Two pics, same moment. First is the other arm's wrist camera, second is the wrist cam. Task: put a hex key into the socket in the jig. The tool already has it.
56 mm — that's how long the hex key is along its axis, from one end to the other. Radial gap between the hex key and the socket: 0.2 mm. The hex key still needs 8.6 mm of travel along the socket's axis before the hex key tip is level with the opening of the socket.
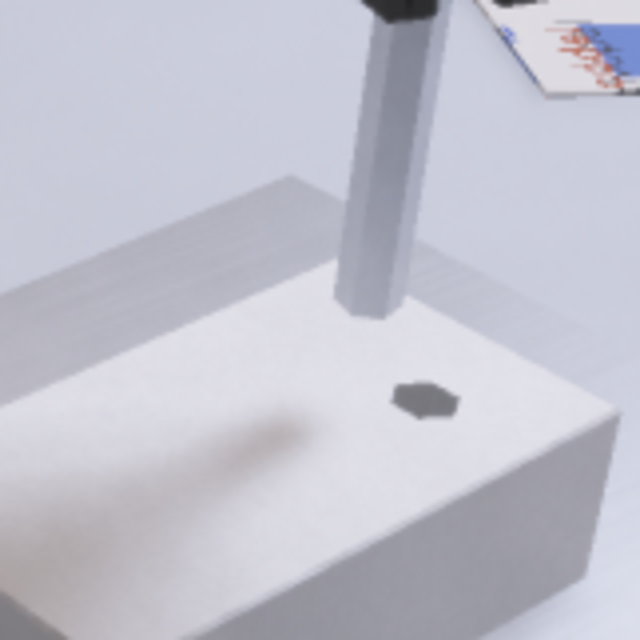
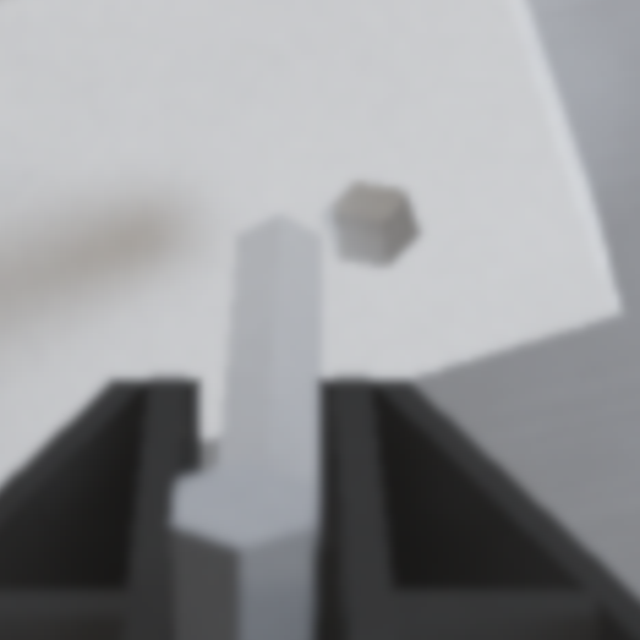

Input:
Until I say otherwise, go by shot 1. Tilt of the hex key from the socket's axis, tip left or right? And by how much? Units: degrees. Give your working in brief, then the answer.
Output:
Tip at (367, 304)
20 mm back along its center line: (402, 78)
If it were straight, that would be at (403, 72)
The difference has a component of 0.3 px left
At about 13.74 px/mm, that's 0.3 / 13.74 = 0.0 mm
Its rear end leans asin(0.0 / 20) = 0° that way
Answer: 0°
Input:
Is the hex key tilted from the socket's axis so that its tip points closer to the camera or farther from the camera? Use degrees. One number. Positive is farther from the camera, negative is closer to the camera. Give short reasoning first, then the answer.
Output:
If it were straight, the hex key would be seen about 60° from end-on
It's seen about 57° from end-on
Its rear end leans 60 - 57 = 3° closer to the camera, so its tip points farther from the camera
Answer: 3
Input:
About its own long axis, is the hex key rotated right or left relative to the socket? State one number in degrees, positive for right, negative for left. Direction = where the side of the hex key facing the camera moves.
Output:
-19
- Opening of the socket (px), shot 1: (425, 400)
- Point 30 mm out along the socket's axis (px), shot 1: (483, 58)
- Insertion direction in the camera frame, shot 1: [-0.02, 0.85, 0.53]
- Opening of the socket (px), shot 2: (371, 224)
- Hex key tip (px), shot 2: (280, 254)
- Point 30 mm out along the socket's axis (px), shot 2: (394, 491)
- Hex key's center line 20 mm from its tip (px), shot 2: (270, 451)
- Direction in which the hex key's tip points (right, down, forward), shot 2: [0.03, -0.41, 0.91]
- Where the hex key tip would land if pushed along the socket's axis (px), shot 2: (279, 189)
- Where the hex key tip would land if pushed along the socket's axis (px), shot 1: (353, 396)
